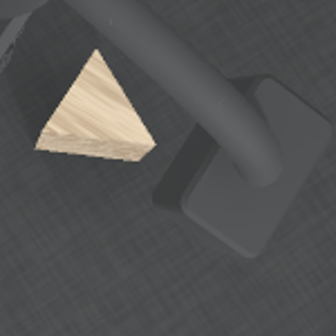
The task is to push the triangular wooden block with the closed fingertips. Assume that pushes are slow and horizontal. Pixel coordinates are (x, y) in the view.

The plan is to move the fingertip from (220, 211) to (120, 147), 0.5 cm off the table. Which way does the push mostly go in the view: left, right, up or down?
left

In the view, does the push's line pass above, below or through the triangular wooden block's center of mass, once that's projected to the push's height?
Through it

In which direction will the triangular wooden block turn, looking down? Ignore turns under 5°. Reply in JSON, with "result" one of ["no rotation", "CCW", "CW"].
{"result": "no rotation"}
